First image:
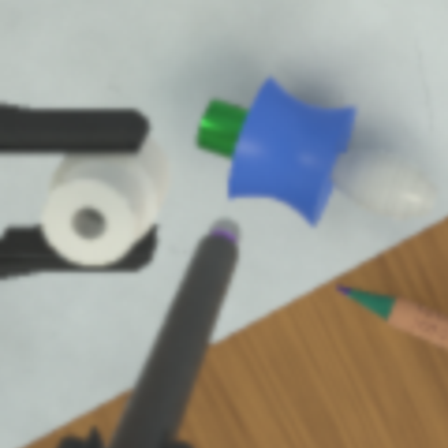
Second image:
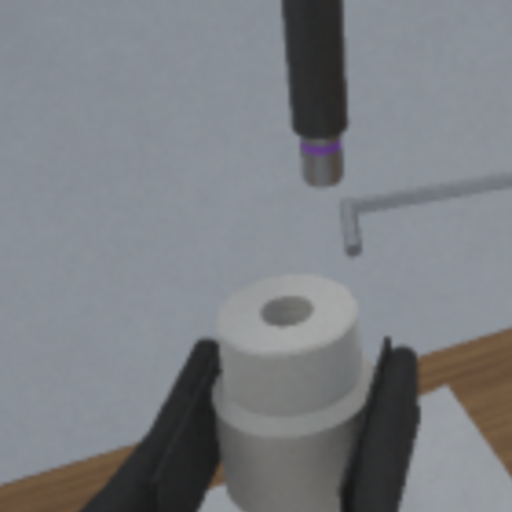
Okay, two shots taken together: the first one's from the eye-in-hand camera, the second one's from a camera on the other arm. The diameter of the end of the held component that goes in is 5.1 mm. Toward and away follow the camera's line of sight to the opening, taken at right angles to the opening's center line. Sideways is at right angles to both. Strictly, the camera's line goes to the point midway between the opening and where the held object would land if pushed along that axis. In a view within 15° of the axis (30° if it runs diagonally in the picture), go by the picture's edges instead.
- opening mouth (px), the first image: (88, 223)
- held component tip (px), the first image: (225, 231)
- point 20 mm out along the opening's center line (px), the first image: (56, 279)
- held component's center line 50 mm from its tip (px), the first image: (155, 409)
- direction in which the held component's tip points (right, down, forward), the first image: [0.02, -0.41, 0.91]
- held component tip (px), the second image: (323, 178)
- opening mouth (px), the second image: (287, 311)
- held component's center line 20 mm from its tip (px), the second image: (313, 30)
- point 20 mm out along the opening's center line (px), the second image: (268, 149)
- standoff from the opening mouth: 3.9 mm
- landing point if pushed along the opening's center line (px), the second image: (325, 205)
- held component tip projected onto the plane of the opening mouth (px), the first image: (229, 221)
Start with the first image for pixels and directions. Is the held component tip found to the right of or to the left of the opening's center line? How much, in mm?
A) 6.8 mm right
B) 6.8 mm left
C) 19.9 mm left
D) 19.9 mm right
D
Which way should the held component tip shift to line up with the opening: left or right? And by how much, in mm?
left, 19.9 mm
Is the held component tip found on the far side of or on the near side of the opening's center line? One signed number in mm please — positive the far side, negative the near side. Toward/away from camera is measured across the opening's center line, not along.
-10.4
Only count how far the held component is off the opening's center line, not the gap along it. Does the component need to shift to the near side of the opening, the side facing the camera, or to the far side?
far
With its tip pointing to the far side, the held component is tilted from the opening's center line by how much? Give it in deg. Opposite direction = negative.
-3
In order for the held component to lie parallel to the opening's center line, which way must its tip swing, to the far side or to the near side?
far side
